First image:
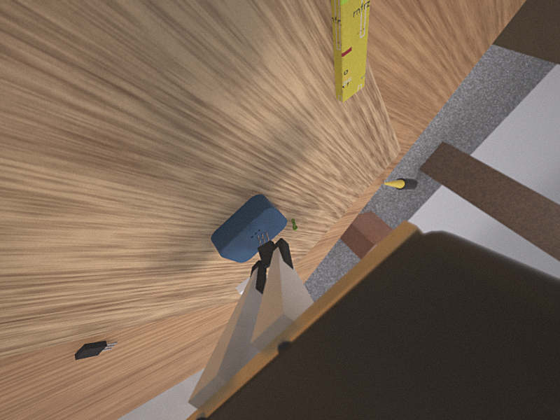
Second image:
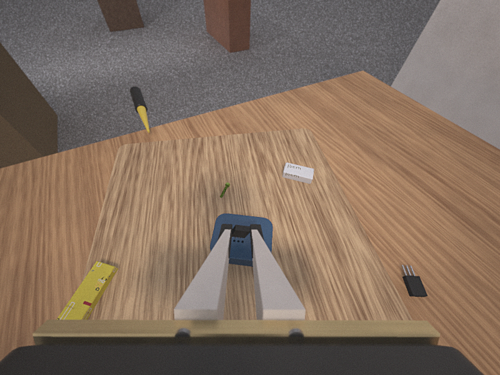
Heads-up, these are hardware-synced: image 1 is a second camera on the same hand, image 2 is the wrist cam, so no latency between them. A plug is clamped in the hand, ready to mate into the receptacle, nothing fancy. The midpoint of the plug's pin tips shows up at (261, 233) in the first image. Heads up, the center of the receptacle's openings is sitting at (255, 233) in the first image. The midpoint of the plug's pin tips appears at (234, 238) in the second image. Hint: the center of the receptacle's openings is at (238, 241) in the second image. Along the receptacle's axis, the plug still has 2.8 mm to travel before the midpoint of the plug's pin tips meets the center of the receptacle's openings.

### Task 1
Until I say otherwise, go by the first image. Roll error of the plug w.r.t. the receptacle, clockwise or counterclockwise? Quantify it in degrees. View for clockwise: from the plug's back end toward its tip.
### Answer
counterclockwise, 7°

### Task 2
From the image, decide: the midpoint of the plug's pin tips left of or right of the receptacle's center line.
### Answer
right

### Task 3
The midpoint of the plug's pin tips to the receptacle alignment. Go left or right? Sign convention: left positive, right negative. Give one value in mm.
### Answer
3.2

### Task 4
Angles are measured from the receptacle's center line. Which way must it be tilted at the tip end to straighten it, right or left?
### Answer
left
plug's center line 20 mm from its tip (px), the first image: (270, 258)
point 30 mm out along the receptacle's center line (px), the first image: (279, 265)
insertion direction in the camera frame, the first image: [-0.56, -0.66, 0.50]
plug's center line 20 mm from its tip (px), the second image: (241, 230)
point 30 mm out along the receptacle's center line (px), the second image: (238, 224)
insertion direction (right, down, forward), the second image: [-0.02, 0.59, 0.81]
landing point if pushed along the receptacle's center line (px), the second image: (235, 239)
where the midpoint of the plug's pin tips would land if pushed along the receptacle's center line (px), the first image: (259, 231)

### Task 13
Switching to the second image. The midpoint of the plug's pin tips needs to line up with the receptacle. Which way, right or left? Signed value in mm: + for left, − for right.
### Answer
-2.9

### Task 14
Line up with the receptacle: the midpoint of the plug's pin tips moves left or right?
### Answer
right
